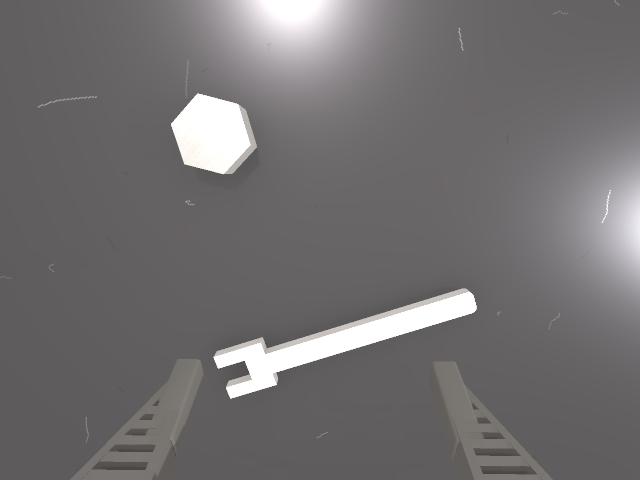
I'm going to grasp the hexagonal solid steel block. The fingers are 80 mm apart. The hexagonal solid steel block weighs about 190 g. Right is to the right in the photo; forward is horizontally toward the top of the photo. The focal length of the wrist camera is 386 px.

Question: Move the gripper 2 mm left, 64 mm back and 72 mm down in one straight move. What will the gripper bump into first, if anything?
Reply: Nothing

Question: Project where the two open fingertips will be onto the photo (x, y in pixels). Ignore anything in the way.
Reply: [244, 406] and [385, 408]
